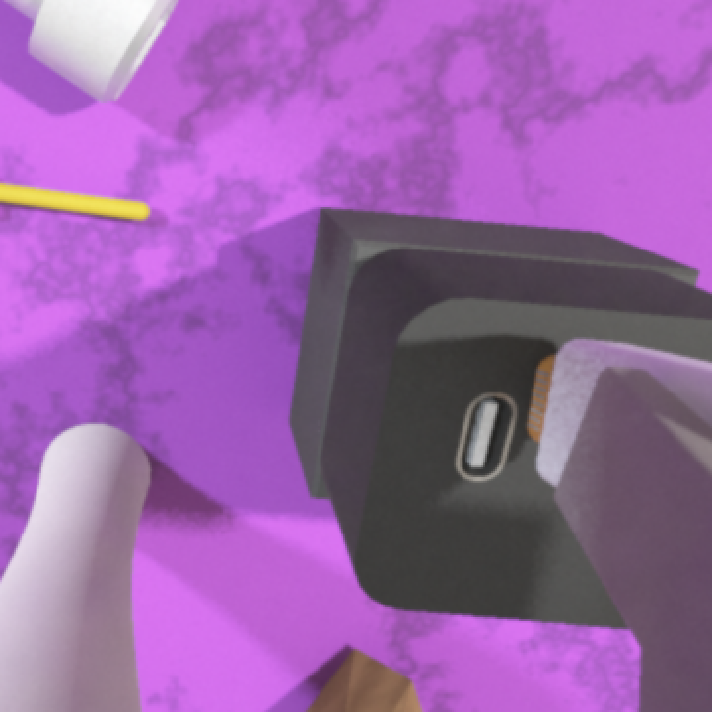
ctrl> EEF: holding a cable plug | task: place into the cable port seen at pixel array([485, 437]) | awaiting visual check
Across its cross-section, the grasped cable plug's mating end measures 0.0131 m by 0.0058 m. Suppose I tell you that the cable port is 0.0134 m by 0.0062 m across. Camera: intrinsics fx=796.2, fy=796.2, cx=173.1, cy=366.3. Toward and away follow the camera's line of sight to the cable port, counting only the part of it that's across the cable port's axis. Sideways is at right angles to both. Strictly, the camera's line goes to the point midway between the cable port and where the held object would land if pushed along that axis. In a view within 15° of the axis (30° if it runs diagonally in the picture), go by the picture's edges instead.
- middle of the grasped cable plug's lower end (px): (551, 399)
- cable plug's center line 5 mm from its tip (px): (568, 406)
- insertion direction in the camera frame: [0.02, -0.34, 0.94]
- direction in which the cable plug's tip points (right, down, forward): [0.00, -0.15, 0.99]
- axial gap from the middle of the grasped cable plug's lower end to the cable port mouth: 1.4 mm
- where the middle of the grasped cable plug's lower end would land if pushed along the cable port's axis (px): (547, 395)

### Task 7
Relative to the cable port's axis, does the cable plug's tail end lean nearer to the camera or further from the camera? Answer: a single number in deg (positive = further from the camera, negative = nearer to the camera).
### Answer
-7

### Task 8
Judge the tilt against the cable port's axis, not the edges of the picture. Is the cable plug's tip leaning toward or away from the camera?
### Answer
It's leaning away from the camera.

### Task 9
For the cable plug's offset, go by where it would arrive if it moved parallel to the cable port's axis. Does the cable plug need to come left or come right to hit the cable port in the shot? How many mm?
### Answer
Left, 10.6 mm

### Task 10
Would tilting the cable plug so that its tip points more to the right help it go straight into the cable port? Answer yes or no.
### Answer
yes

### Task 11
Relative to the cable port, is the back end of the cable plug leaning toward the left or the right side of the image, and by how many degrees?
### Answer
Toward the right side, 9 degrees
